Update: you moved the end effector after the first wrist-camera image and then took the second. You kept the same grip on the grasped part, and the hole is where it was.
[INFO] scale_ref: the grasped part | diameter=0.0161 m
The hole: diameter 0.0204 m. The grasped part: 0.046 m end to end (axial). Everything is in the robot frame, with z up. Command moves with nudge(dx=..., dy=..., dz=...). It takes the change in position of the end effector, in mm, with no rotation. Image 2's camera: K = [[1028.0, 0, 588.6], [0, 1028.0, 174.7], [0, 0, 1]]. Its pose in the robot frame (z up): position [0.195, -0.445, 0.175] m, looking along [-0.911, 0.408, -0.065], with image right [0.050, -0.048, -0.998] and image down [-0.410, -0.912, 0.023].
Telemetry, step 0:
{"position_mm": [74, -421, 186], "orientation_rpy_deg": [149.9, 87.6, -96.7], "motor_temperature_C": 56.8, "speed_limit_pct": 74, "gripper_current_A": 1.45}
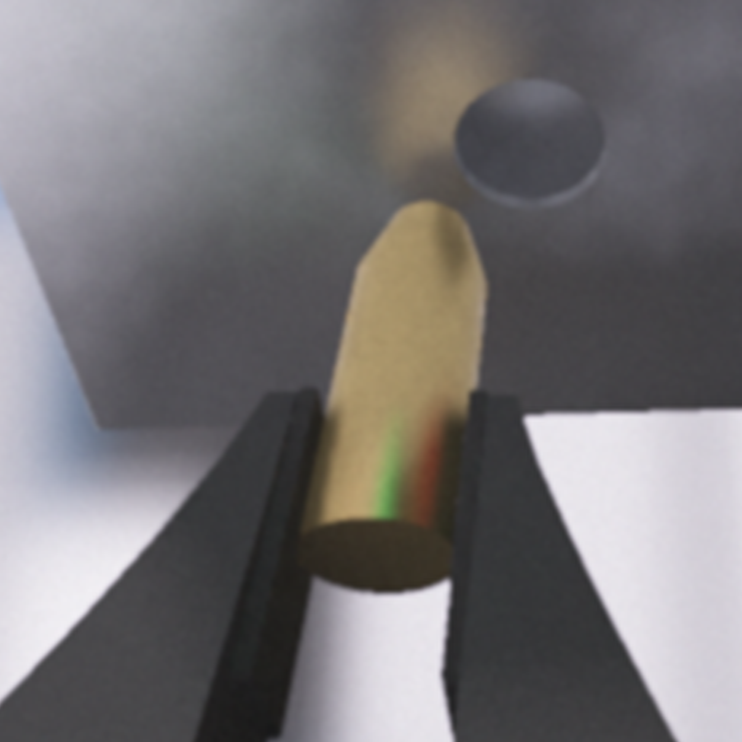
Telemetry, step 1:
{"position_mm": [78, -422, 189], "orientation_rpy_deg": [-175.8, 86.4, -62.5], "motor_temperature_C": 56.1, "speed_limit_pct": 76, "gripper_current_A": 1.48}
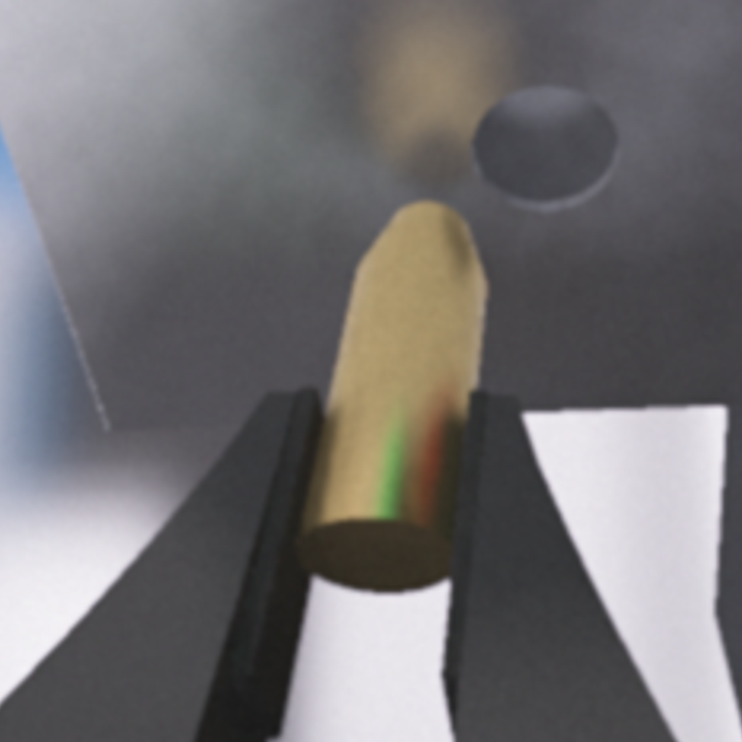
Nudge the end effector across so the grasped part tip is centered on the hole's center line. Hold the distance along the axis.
nudge(dx=5, dy=3, dz=-16)
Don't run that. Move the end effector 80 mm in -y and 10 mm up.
nudge(dx=0, dy=-80, dz=10)
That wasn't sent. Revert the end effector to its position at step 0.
nudge(dx=-4, dy=1, dz=-3)
